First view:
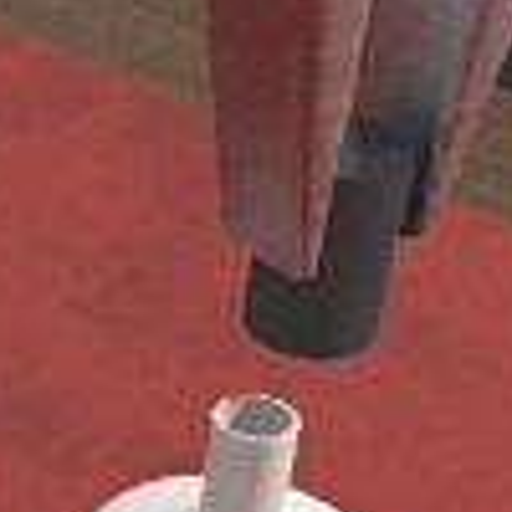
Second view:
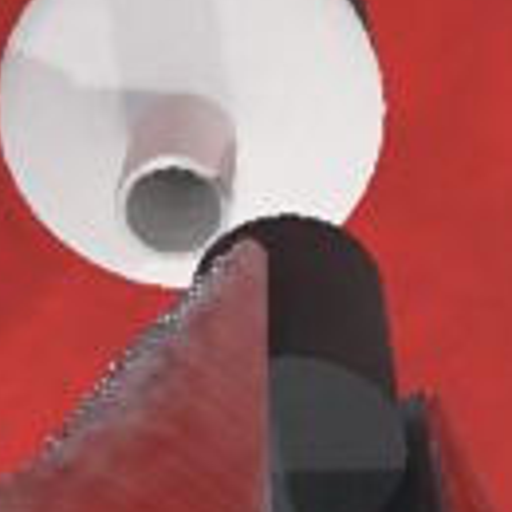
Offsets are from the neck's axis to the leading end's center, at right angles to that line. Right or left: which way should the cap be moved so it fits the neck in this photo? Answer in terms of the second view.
left
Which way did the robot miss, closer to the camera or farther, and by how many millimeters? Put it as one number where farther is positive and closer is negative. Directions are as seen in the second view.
+4 mm
